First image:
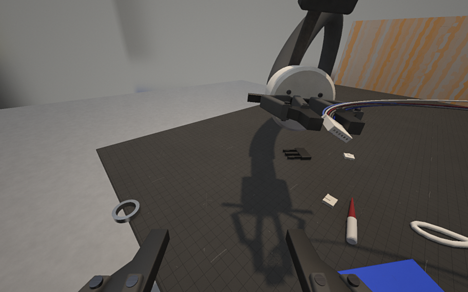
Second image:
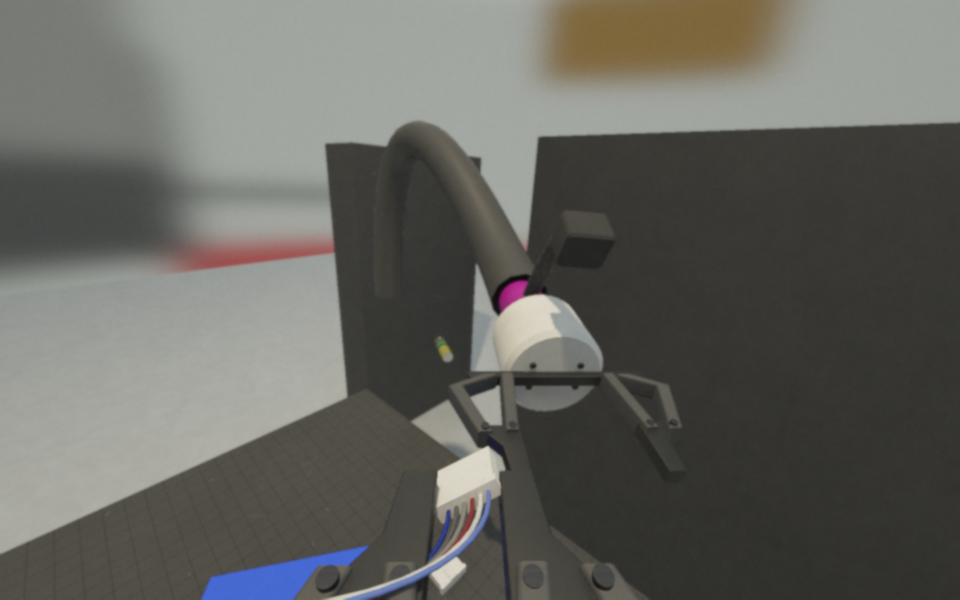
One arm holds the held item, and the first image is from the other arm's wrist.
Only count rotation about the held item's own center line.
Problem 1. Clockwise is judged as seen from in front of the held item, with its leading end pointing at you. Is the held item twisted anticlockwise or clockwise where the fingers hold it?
Clockwise
